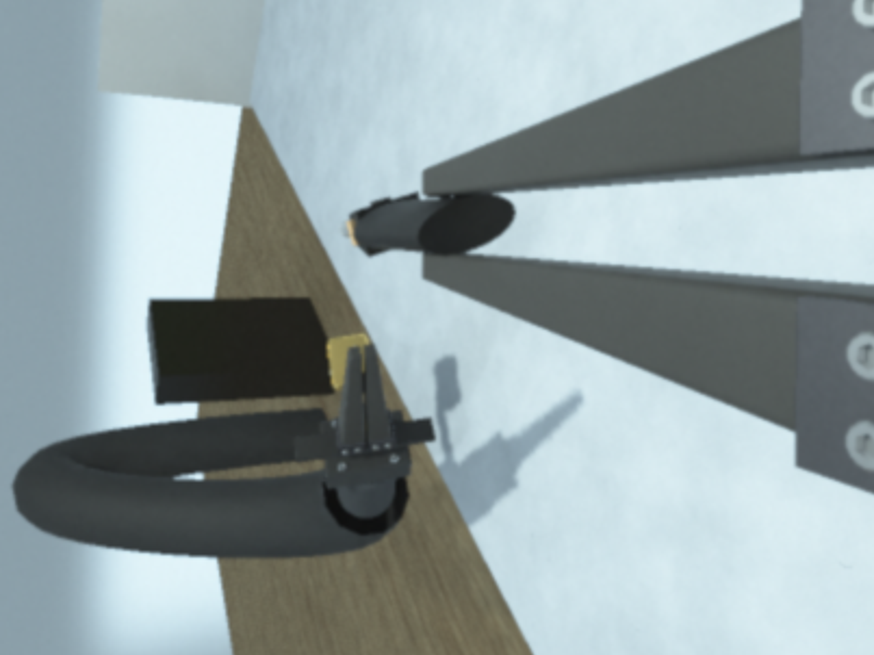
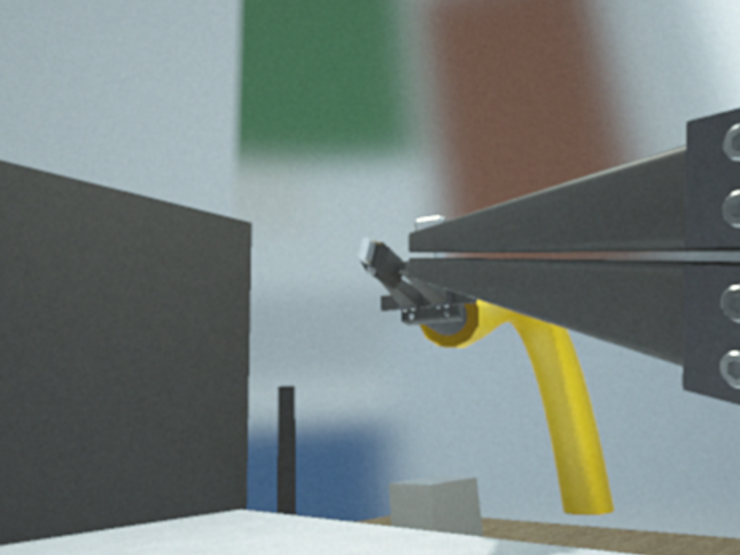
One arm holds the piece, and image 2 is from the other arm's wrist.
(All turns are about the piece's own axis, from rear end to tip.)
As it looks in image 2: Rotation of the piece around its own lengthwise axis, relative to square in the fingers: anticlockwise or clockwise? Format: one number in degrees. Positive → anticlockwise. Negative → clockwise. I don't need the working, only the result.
-17
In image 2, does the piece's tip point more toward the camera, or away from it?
Toward
